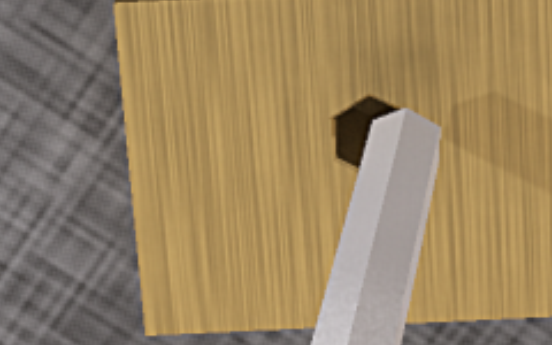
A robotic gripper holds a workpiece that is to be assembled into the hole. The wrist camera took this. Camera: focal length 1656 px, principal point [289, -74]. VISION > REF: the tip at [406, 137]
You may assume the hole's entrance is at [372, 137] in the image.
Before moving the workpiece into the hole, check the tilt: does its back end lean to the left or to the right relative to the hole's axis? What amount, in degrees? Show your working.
Tip at [406, 137]
20 mm back along its center line: [373, 277]
If it were straight, that would be at [416, 228]
The difference has a component of 47.2 px to the left
At about 12.29 px/mm, that's 47.2 / 12.29 = 3.8 mm
Its back end leans asin(3.8 / 20) = 11° that way, so its tip points to the right
Answer: 11° left

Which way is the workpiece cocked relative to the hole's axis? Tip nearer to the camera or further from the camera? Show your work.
Tip at [406, 137]
20 mm back along its center line: [373, 277]
If it were straight, that would be at [416, 228]
The difference has a component of 51.2 px further from the camera
At about 11.32 px/mm, that's 51.2 / 11.32 = 4.5 mm
Its back end leans asin(4.5 / 20) = 13° that way, so its tip points nearer to the camera
Answer: Nearer

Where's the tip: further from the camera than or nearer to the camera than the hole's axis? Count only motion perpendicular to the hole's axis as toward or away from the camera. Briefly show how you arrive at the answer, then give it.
Tip at [406, 137], hole at [372, 137]
Gap along the axis ≈ 7.5 mm
Pushed straight in, it lands at [403, 108]
Its miss has a component of 25.8 px nearer to the camera
Scale that way ≈ 9.69 px/mm
Offset = 25.8 / 9.69 = 2.7 mm
Answer: Nearer

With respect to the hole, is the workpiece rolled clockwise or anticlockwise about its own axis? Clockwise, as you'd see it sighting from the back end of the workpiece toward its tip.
Clockwise
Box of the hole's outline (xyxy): [334, 99, 410, 174]
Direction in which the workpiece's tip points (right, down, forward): [0.20, -0.47, 0.86]
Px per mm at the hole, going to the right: 10.3
